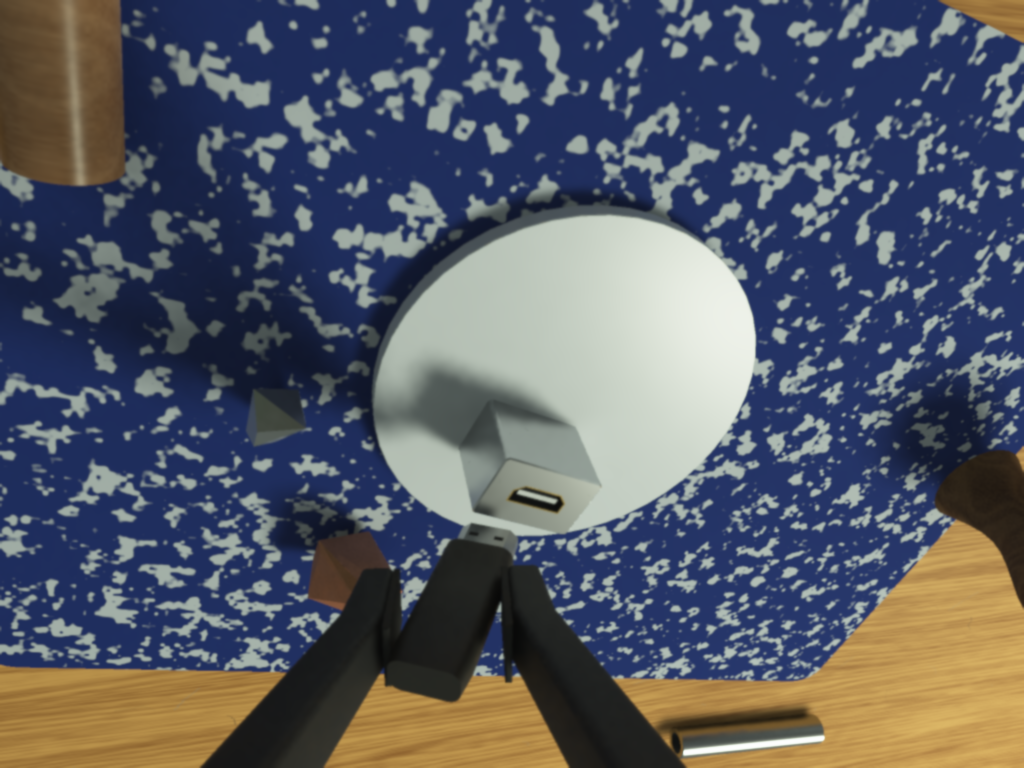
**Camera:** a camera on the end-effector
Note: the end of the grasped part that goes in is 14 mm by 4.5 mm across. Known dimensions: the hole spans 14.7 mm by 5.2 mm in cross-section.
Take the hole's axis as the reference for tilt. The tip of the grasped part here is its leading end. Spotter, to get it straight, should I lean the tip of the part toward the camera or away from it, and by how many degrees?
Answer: Toward the camera, 17°

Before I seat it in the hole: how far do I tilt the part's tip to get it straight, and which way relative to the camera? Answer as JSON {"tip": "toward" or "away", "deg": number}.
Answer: {"tip": "toward", "deg": 17}

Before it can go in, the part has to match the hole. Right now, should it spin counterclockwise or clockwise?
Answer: clockwise

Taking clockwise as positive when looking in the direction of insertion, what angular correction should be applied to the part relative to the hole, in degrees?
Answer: 27°

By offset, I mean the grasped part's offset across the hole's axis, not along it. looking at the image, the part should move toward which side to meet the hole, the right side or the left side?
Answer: the right side

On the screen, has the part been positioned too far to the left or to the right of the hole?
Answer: It has been positioned too far to the left.

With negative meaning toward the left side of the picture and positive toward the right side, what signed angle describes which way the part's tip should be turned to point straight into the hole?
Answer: -23°

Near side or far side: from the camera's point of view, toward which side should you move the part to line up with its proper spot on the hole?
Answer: Near side
